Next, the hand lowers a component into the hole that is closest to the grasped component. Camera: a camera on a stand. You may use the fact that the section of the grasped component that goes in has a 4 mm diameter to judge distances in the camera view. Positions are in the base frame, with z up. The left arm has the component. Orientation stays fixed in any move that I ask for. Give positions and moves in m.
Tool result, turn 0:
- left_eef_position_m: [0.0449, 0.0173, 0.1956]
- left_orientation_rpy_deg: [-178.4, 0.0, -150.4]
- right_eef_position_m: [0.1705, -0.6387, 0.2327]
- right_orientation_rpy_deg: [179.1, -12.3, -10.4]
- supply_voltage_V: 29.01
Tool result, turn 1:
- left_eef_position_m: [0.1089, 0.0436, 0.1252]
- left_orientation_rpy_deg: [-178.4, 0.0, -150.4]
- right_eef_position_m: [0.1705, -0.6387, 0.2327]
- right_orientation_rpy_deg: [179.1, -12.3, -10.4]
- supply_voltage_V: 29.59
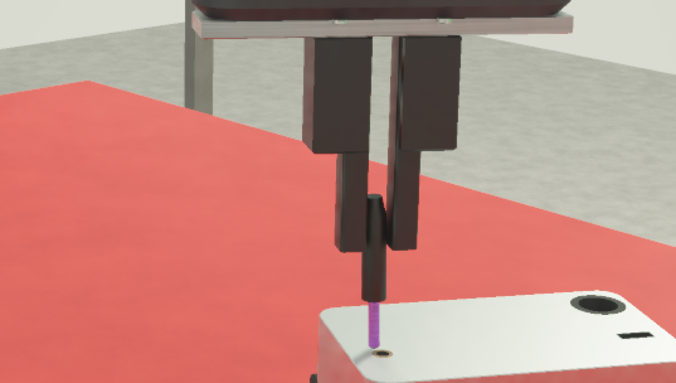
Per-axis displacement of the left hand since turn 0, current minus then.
[0.0640, 0.0263, -0.0704]
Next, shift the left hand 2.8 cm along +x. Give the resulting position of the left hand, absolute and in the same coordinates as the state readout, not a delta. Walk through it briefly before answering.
Now at [0.1089, 0.0436, 0.1252]
Move by [0.0280, 0.0000, 0.0000]
x: 0.1089 + 0.0280 = 0.1369
y: 0.0436 + 0.0000 = 0.0436
z: 0.1252 + 0.0000 = 0.1252
=> [0.1369, 0.0436, 0.1252]
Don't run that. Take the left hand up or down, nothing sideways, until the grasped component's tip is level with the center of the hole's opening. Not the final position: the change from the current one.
[0.0000, 0.0000, -0.0011]
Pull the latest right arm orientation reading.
[179.1, -12.3, -10.4]
